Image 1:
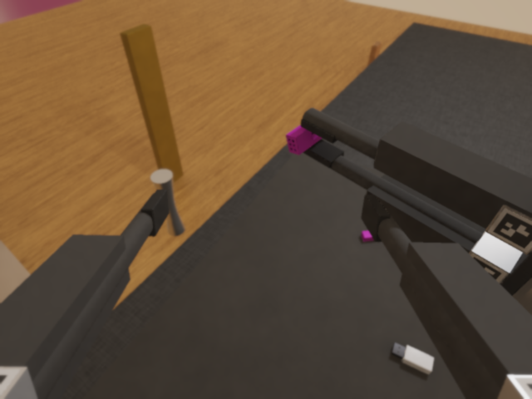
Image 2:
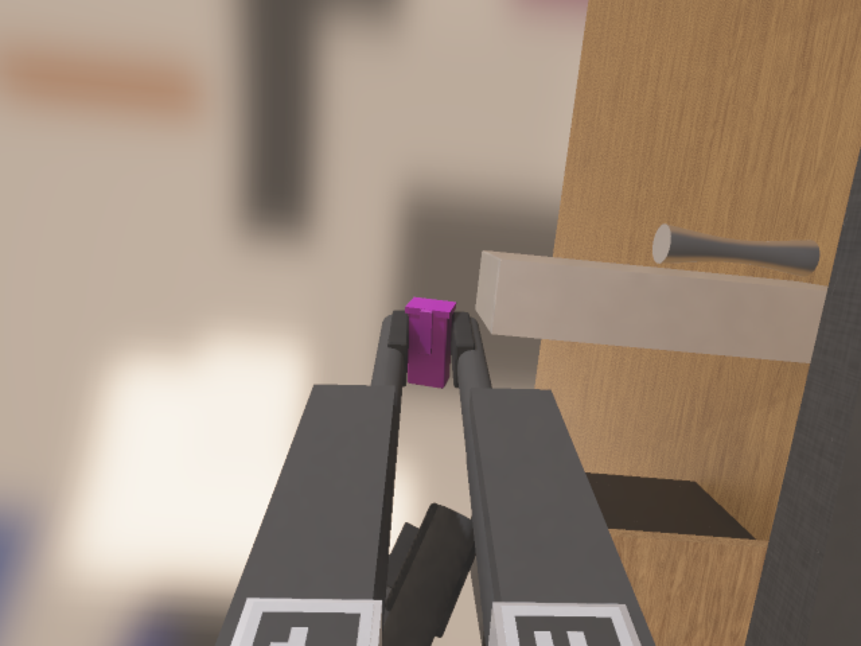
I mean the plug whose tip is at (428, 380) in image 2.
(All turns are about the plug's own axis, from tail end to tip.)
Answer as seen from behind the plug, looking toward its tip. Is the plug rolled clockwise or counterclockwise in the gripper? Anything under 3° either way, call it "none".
clockwise
